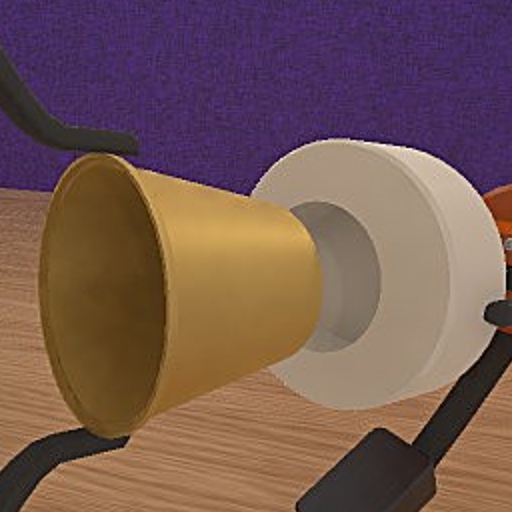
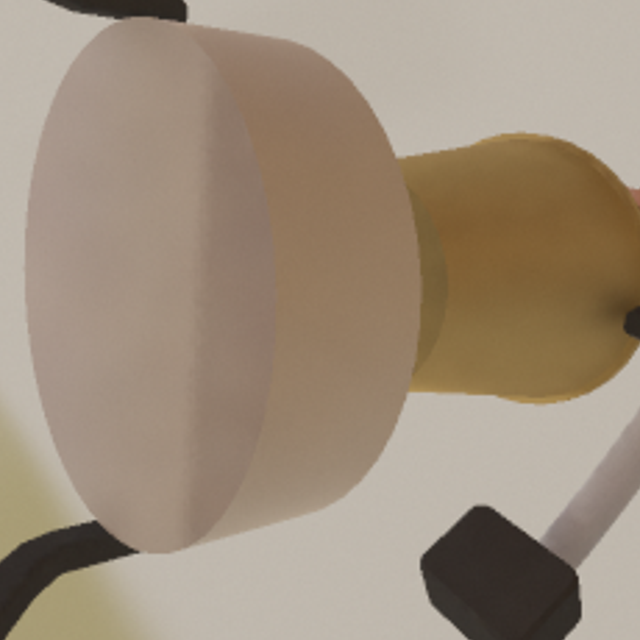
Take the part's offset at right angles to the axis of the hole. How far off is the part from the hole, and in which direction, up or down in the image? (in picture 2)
4.0 mm down
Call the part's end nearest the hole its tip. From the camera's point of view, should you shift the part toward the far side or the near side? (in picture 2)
The near side
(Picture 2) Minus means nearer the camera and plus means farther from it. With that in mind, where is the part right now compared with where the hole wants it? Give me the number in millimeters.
+2.1 mm
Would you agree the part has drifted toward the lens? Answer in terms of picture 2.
No
